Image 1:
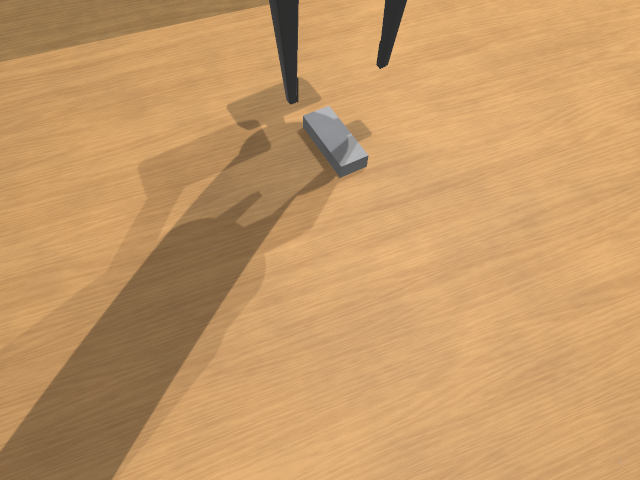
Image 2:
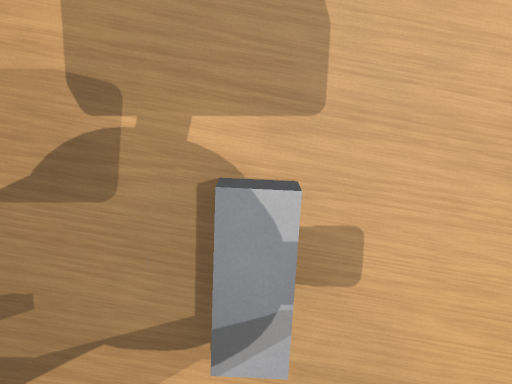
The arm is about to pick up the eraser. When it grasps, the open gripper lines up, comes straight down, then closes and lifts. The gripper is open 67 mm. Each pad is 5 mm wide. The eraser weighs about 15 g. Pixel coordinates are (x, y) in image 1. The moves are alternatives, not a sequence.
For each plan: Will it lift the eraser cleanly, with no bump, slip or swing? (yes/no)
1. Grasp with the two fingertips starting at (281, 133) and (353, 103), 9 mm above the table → yes
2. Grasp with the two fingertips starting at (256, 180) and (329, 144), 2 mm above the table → no
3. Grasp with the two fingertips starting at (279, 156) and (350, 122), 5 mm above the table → yes
